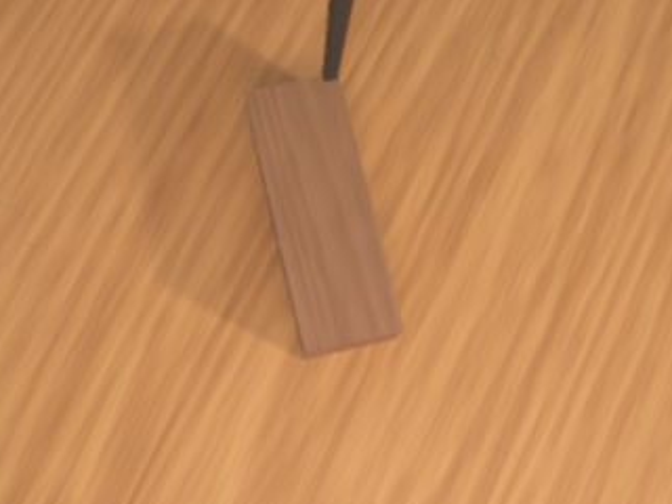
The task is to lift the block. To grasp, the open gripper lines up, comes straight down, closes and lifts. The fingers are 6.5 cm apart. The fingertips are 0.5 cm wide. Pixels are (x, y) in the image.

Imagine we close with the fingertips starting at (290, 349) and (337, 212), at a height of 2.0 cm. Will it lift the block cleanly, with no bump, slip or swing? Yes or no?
No
